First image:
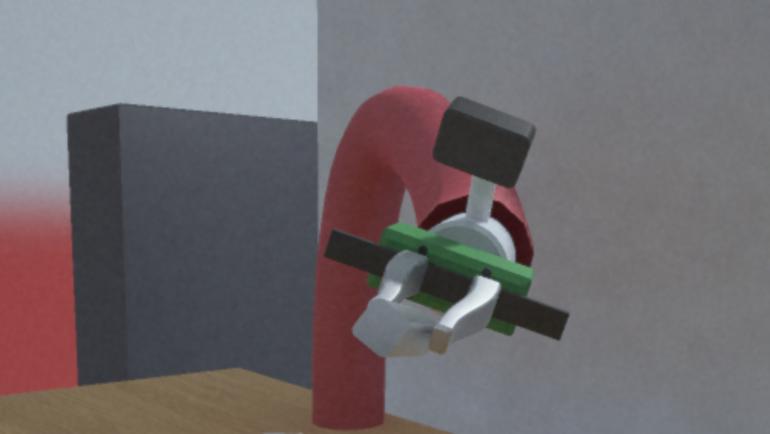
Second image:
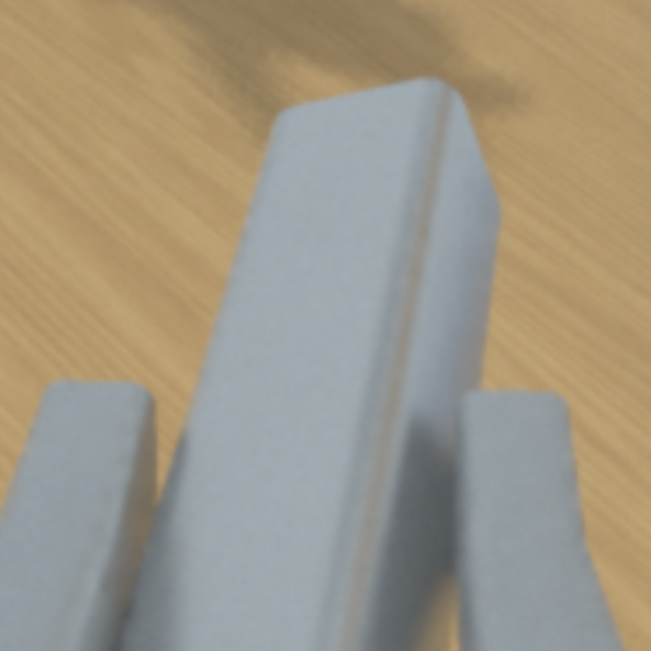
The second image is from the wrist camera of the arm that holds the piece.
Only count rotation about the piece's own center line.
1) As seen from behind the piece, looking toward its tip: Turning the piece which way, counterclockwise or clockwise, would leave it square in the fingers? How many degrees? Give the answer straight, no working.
clockwise, 19°
